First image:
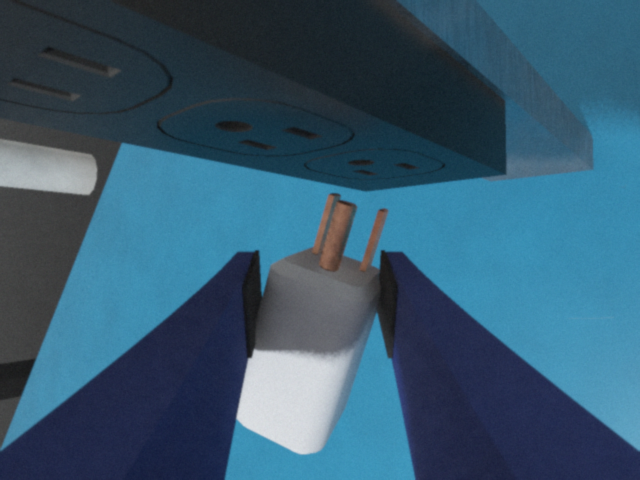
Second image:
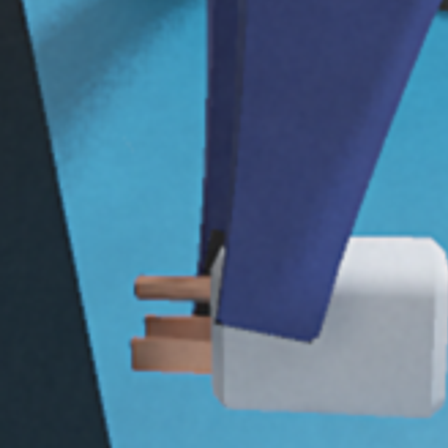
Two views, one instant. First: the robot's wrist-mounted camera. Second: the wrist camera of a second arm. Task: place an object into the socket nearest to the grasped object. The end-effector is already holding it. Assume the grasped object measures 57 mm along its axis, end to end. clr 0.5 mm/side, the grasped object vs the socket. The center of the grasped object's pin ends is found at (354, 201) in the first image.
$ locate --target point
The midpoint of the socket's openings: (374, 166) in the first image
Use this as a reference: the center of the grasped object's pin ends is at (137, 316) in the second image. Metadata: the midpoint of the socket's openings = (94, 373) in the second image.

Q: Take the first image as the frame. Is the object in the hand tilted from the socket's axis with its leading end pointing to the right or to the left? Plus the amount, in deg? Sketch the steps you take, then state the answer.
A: Leading end at (354, 201)
50 mm back along its center line: (298, 389)
If it were straight, that would be at (355, 419)
The difference has a component of 60.8 px to the left
At about 4.11 px/mm, that's 60.8 / 4.11 = 14.8 mm
Its rear end leans asin(14.8 / 50) = 17° that way, so its leading end points to the right
Final answer: right, 17°

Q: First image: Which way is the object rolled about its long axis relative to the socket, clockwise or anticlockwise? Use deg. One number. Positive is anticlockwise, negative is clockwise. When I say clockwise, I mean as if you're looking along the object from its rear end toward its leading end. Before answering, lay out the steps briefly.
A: Across its leading end, its midline runs from (326, 192) to (383, 210)
Matched to the socket, that would run from (332, 193) to (378, 210)
So it's rolled about 24° clockwise
Final answer: -24

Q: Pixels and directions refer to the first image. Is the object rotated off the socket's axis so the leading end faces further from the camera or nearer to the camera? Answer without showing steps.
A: nearer

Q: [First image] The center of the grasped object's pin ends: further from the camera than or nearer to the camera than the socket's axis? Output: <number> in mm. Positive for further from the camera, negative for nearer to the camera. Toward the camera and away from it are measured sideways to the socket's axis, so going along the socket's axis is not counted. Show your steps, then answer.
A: The first image: leading end at (354, 201), socket at (374, 166)
The second image: leading end at (137, 316), socket at (94, 373)
Let g be the gap along the axis, d the offset away from the first image's camera, and s the offset to the right in the first image
s ≈ -4.9 mm
In the first image it looks 8.0 mm out along the axis: 0.98 g + 0.21 d = 8.0
In the second image it looks -8.7 mm across the axis (down is positive): 0.99 d - 0.17 s = -8.7
Solving: g = 10.2 mm, d = -9.6 mm
Final answer: -9.6

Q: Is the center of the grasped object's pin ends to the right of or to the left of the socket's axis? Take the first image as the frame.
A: left

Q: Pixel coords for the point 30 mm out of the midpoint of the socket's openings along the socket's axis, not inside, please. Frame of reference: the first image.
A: (375, 284)

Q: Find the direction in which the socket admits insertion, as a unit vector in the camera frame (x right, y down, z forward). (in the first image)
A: [0.00, -1.00, 0.04]

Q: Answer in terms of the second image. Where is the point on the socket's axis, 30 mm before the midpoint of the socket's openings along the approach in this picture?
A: (241, 339)

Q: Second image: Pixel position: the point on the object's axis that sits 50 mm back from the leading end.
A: (402, 325)

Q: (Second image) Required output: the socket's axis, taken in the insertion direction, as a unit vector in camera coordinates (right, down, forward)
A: [-0.97, 0.21, -0.13]

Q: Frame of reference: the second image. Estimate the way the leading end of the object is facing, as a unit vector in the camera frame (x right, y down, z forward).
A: [-0.99, -0.02, 0.16]

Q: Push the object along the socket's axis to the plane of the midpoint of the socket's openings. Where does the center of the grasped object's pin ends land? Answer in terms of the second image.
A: (85, 328)

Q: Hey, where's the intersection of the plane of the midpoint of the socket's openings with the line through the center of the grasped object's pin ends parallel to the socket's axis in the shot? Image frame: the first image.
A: (354, 158)
